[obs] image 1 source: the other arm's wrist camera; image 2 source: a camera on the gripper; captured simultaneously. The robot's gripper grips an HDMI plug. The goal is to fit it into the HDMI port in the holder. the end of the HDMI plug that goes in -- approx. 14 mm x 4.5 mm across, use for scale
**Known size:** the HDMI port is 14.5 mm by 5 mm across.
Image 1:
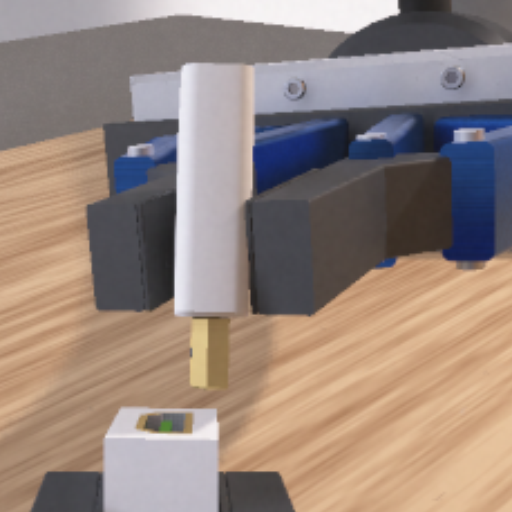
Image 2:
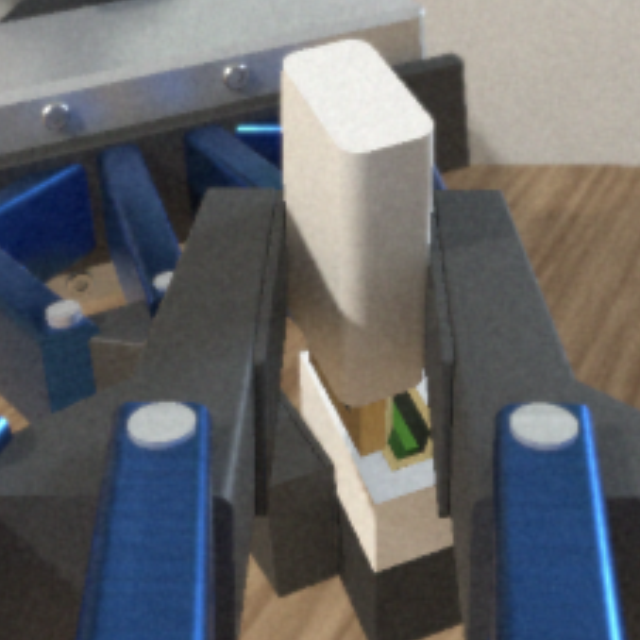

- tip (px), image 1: (207, 385)
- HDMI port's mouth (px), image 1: (165, 422)
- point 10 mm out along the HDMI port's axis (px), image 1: (166, 345)
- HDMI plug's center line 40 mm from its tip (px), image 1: (215, 81)
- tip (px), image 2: (353, 402)
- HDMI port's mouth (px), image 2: (392, 406)
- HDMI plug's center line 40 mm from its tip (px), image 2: (355, 94)
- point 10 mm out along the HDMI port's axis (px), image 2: (392, 336)
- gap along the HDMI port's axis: 4.5 mm
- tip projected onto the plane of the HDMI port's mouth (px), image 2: (353, 433)
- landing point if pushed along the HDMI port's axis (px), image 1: (207, 420)
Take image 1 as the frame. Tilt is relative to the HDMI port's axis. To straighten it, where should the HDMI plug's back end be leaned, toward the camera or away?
It should be leaned toward the camera.
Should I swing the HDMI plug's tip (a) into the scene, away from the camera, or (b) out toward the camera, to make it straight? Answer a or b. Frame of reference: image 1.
a
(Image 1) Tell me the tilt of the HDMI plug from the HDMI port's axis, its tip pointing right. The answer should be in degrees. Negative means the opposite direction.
-1
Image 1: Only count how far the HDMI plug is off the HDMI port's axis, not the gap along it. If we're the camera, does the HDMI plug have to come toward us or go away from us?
toward us
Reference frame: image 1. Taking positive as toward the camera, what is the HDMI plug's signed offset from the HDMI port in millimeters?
-2.0 mm
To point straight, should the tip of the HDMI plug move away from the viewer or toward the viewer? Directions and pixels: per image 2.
toward
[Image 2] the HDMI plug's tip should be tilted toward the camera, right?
yes
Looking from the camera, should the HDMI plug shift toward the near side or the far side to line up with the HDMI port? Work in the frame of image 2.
Far side
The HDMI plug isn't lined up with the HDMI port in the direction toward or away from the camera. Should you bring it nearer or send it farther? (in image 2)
Farther
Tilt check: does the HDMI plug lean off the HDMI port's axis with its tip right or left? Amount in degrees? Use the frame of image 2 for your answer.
left, 1 deg
